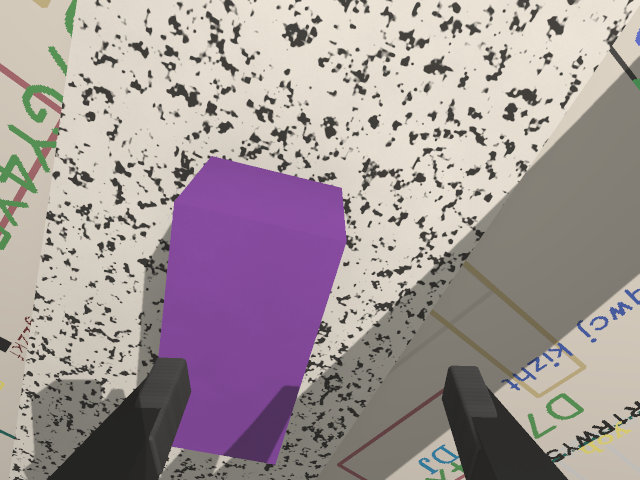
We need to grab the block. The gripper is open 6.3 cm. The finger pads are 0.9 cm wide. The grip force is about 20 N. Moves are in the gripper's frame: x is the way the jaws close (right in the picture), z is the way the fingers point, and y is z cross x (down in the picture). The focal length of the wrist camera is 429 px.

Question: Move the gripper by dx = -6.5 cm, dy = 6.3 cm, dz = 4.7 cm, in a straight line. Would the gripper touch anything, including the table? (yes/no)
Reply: no
